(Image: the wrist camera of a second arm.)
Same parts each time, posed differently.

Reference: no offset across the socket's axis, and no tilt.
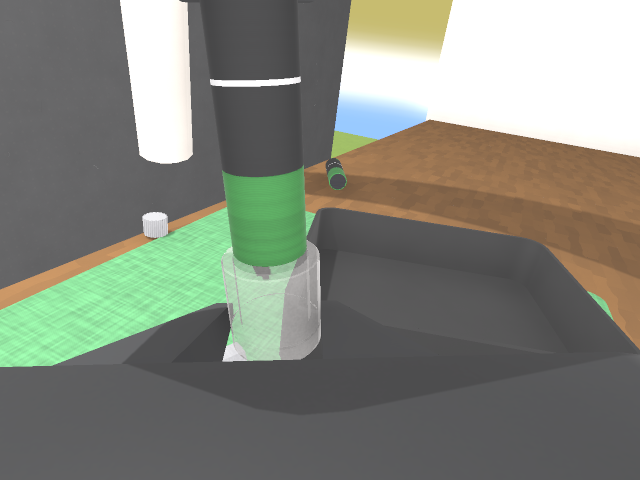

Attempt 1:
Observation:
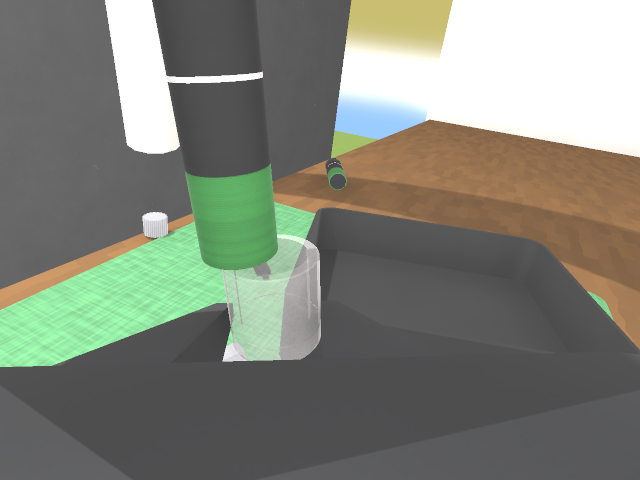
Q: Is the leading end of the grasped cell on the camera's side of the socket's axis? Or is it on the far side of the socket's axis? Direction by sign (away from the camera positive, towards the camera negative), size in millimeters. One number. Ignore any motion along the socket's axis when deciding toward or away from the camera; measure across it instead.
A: -1.7
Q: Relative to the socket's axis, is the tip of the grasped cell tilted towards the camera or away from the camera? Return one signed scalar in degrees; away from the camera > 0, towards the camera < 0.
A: 0
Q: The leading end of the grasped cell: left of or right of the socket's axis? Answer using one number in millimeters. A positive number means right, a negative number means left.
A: -8.3
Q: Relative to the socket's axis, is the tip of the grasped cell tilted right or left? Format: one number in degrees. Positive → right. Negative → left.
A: 1
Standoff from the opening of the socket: 3.0 mm

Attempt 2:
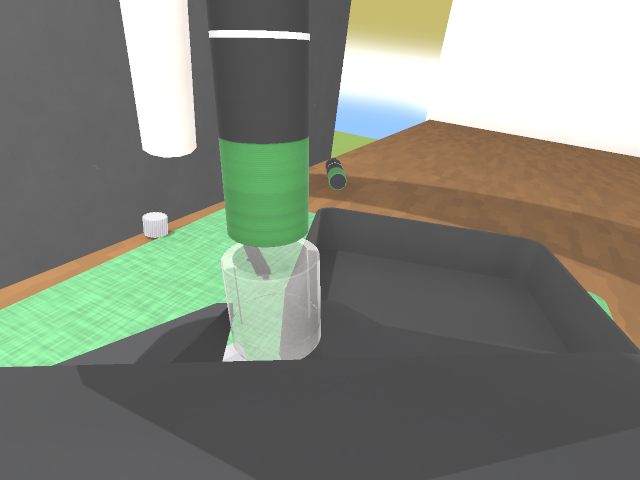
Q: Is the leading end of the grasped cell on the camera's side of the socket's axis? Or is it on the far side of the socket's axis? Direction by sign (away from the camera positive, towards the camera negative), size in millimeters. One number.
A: -6.3
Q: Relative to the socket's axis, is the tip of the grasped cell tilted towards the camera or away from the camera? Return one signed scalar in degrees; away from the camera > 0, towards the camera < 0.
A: 0
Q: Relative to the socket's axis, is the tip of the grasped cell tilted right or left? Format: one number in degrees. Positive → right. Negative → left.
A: -2
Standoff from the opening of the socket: 10.8 mm

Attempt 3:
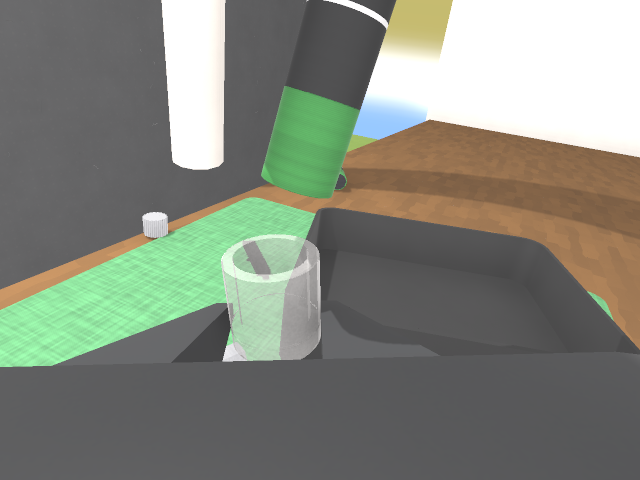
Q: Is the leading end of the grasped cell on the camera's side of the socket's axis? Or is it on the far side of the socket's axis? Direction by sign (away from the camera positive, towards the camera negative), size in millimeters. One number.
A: 6.5
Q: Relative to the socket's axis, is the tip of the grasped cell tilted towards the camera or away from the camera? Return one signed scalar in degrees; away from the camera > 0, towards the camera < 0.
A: -5
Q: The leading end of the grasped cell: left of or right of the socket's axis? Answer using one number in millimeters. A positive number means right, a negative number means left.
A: 8.7
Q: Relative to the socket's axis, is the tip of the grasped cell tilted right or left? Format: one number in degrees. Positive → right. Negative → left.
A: -19
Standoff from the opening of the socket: 18.1 mm

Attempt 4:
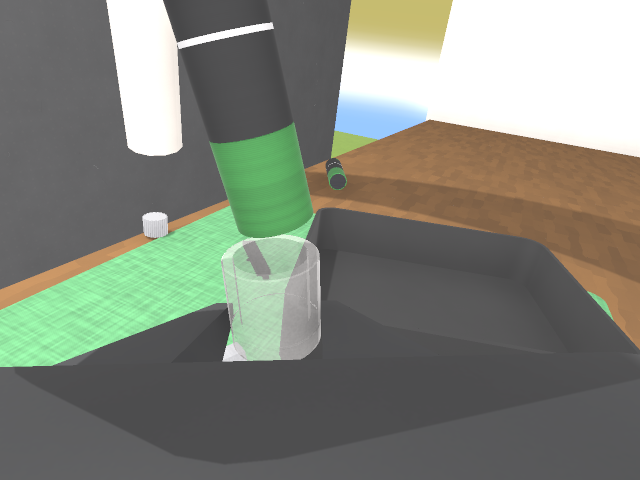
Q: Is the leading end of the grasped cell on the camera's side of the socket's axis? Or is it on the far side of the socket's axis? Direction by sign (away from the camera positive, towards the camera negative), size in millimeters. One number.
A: -1.8
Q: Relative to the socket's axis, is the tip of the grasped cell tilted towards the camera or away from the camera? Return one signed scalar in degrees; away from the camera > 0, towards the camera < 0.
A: 0
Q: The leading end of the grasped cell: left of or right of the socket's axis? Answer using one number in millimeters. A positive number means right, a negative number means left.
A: 2.2
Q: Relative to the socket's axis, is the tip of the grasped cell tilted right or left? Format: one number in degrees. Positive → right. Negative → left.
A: 10
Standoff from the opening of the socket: 11.6 mm

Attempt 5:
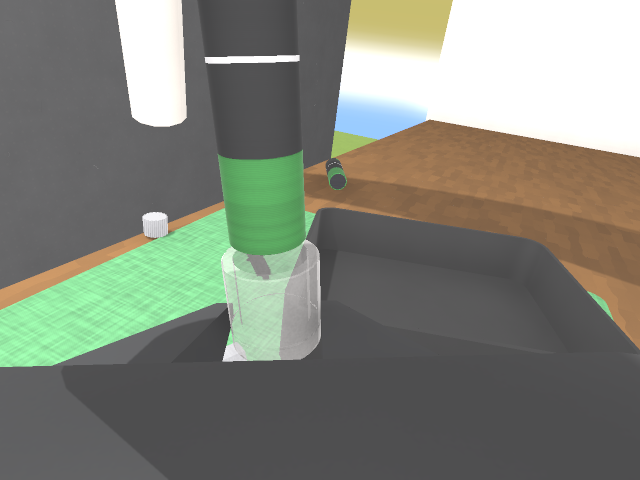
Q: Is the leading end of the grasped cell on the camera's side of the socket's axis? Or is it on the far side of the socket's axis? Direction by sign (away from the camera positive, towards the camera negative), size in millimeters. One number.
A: -2.0
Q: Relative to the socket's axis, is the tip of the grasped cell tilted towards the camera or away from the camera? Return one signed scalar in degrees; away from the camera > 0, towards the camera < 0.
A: -1
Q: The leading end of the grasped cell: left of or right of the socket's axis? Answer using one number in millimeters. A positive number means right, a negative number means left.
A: -0.4
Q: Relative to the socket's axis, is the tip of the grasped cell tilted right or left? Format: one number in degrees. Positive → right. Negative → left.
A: 0
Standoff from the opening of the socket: 6.3 mm

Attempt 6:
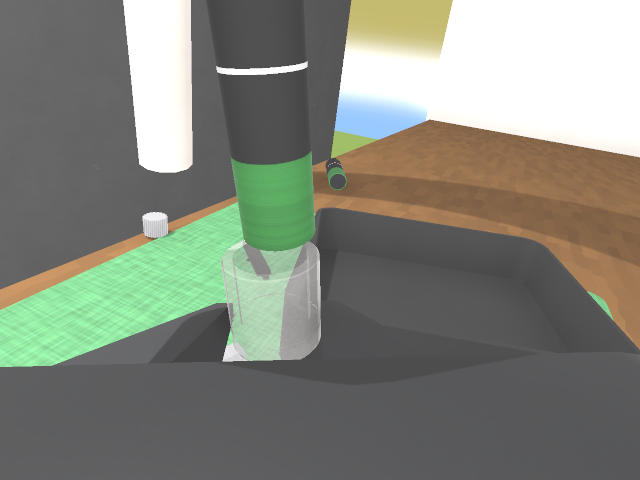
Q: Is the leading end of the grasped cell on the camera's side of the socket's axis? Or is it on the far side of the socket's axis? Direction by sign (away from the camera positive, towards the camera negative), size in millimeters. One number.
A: 3.8
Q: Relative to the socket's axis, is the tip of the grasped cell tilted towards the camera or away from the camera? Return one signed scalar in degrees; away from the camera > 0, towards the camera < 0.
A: 4
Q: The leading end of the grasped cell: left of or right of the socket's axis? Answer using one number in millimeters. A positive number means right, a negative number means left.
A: 3.0
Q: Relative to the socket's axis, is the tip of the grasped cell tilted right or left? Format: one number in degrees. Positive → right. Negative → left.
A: 2
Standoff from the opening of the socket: 5.0 mm

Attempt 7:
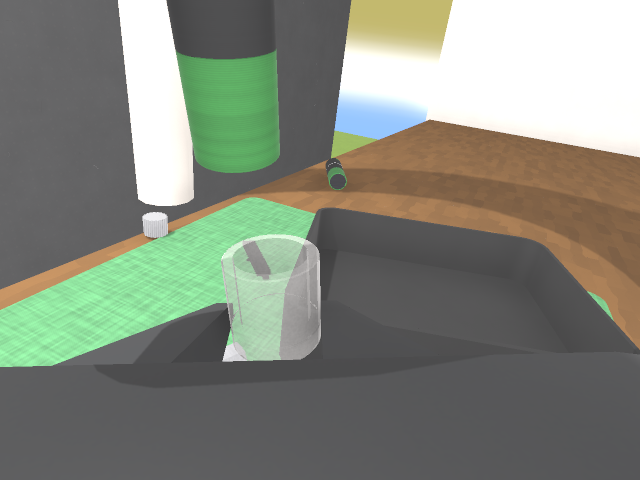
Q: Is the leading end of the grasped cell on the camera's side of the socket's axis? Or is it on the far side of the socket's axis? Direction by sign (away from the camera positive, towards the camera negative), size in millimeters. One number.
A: -0.2
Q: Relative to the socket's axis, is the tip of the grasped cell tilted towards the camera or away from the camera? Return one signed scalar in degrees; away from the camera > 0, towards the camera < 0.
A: 12
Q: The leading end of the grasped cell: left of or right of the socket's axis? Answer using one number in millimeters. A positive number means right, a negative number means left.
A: -6.0
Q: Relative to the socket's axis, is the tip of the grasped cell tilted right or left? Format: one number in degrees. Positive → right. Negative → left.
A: -1
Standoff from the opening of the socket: 29.7 mm
